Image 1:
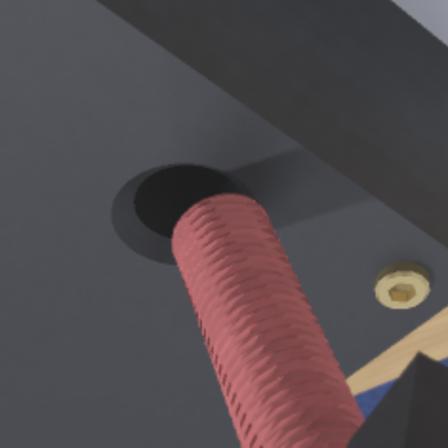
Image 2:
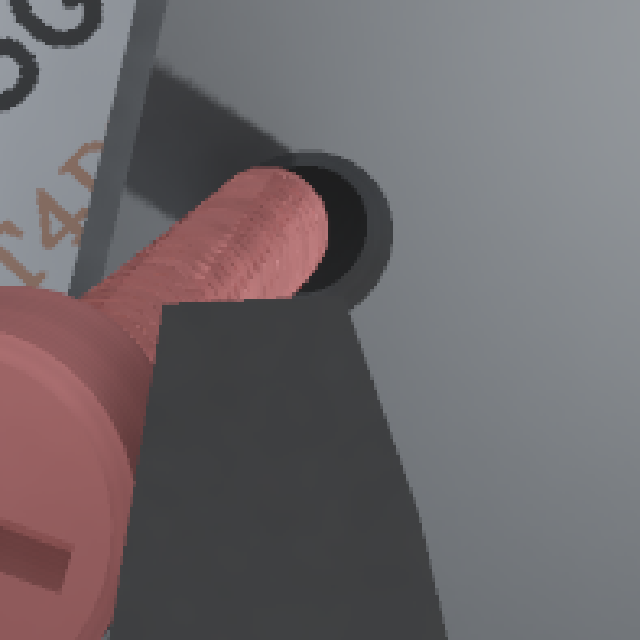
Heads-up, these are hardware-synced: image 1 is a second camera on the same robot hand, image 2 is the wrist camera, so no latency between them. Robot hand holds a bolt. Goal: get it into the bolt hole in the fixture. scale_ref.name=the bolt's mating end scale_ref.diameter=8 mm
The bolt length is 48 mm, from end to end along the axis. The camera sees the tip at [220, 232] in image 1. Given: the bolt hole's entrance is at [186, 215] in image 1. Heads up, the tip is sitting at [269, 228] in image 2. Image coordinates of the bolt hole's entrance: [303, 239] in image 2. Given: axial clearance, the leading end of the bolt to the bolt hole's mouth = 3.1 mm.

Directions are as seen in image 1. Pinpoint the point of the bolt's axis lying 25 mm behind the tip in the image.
[293, 410]

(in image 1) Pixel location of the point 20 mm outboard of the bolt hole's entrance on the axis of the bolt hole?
[152, 400]

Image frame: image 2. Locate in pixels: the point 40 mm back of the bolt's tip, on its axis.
[28, 451]

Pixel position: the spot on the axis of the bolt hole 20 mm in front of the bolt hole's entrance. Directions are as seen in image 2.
[328, 382]

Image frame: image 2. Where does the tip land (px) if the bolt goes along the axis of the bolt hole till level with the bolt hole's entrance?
[267, 209]

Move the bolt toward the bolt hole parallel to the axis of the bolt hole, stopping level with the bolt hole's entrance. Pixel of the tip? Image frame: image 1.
[224, 207]

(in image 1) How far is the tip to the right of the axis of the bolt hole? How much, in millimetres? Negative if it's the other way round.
3

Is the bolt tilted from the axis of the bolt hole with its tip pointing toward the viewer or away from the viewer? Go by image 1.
Away

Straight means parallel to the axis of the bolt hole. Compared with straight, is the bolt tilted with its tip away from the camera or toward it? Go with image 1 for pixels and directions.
It's tilted with its tip away from the camera.

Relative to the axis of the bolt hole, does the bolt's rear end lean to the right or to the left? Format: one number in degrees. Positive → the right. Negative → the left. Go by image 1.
15

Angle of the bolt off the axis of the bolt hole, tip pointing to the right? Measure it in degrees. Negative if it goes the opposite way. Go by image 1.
-15

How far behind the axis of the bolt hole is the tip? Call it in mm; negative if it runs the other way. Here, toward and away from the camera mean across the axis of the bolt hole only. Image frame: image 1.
-1

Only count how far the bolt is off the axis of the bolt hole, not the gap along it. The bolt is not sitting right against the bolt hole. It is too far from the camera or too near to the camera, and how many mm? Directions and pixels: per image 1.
Too near to the camera, by 1 mm.

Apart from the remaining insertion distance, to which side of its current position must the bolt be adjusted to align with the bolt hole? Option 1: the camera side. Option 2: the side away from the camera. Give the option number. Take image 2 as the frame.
2

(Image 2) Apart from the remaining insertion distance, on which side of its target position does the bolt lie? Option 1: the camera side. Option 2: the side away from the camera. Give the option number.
1

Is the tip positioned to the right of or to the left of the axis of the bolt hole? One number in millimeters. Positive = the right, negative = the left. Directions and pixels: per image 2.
-2
